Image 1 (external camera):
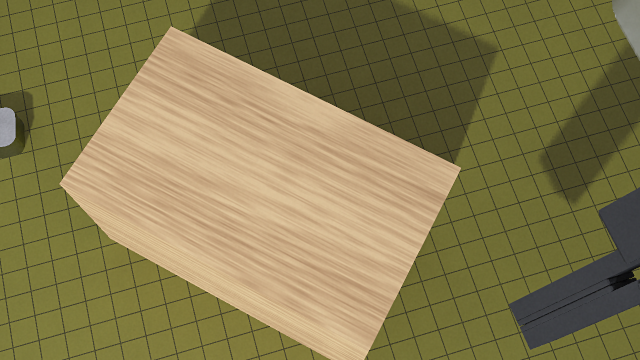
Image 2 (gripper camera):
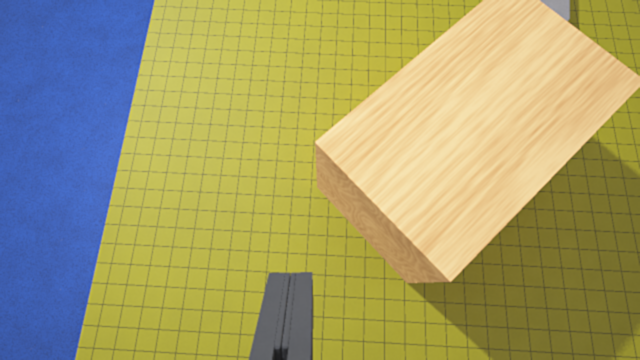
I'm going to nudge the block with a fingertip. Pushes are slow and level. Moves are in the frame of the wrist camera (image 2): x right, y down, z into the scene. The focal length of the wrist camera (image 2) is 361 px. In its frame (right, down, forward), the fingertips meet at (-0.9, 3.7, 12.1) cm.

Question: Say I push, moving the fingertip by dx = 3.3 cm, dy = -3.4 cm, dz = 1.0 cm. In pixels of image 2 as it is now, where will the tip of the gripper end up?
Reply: (385, 186)

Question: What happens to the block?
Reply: It slides along with almost no turn.
